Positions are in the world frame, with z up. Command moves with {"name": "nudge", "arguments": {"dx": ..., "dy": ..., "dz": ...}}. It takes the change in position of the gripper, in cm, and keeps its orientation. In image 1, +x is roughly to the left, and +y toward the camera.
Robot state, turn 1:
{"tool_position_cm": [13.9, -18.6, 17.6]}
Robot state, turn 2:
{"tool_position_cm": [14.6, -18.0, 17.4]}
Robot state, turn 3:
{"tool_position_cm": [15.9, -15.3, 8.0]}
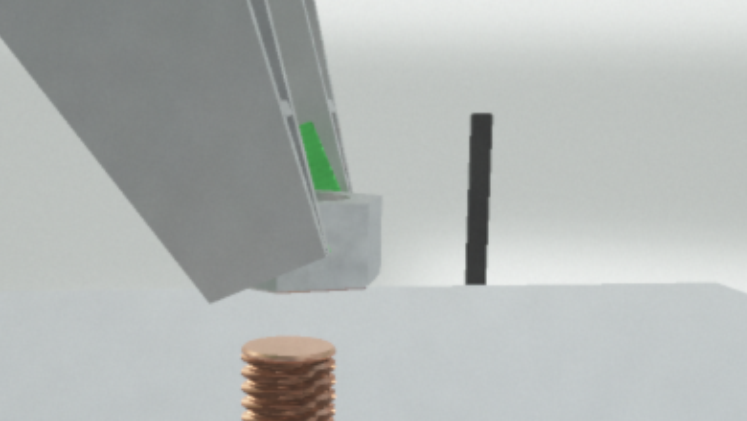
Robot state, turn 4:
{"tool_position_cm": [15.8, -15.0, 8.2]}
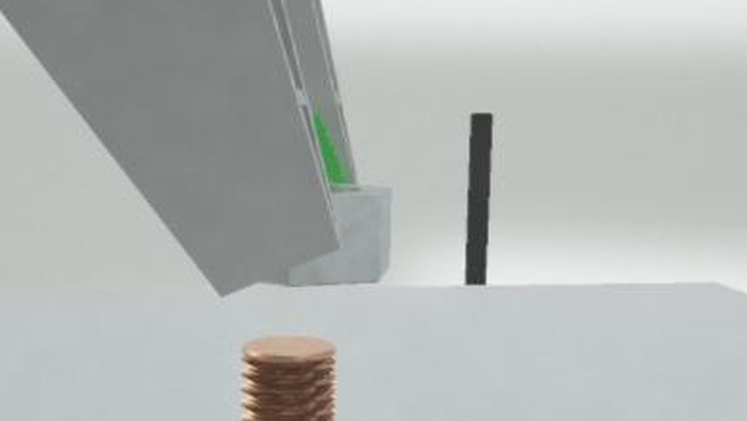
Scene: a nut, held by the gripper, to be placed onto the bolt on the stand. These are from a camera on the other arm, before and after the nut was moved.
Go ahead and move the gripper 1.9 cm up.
{"name": "nudge", "arguments": {"dx": 0.0, "dy": 0.0, "dz": 1.9}}
